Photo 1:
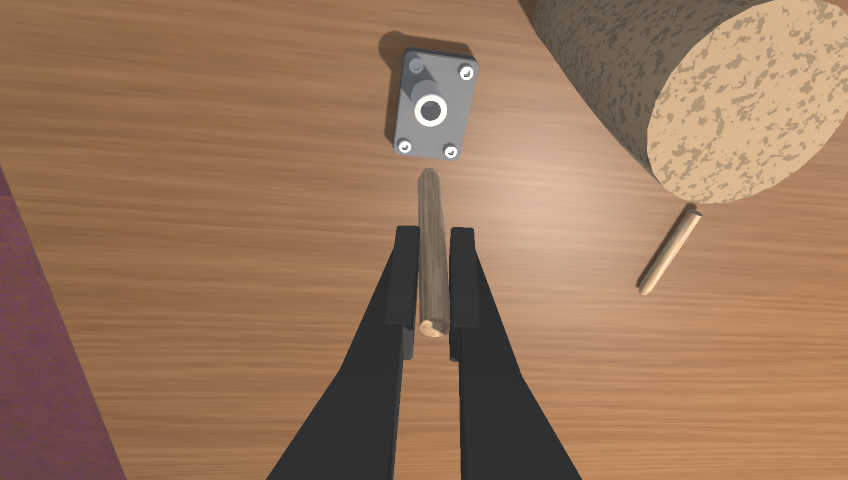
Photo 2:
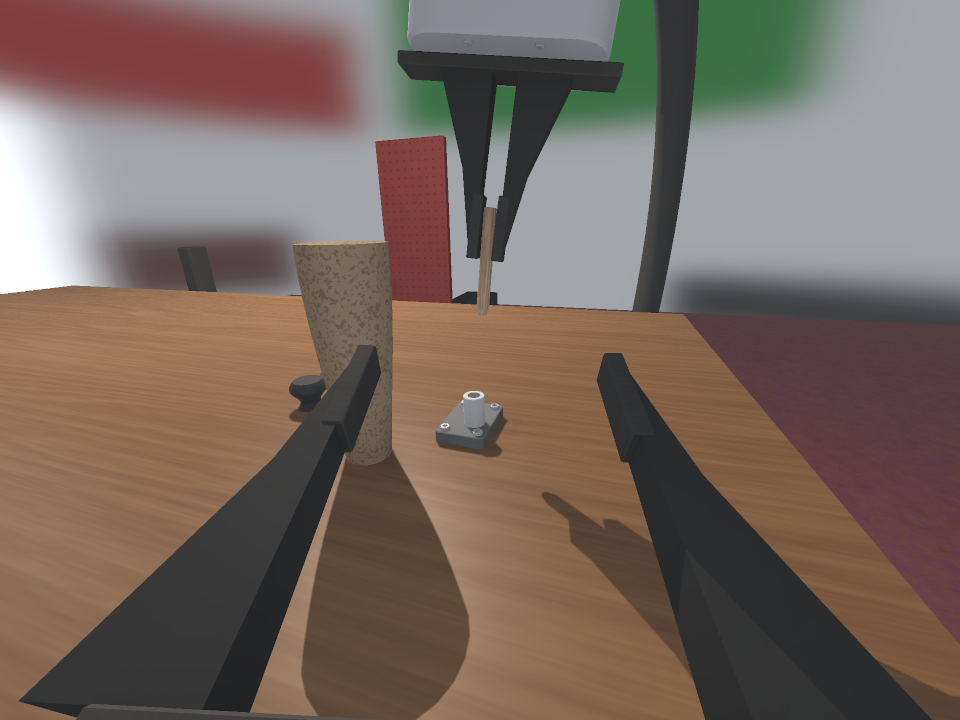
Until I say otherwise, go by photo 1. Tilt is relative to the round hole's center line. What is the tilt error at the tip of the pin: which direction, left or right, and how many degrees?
Right, 6°
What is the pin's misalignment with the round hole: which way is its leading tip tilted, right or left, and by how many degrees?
Right, 6 degrees
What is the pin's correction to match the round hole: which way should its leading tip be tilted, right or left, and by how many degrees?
Left, 6 degrees
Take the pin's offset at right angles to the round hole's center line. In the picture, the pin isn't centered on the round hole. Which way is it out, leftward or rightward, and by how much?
Leftward, 6.2 mm
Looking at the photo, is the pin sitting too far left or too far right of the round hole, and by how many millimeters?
Too far left, 6.2 mm
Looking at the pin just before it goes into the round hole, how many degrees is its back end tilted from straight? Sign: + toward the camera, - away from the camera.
-8°
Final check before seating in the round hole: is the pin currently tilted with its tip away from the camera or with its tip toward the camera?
It is tilted with its tip 8° toward the camera.
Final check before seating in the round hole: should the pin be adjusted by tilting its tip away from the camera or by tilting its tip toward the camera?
It should be adjusted by tilting its tip 8° away from the camera.
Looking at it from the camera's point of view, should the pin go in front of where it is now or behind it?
front
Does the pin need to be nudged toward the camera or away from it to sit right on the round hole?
Toward it
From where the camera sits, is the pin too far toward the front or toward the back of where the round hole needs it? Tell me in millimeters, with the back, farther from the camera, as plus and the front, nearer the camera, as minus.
+1.2 mm
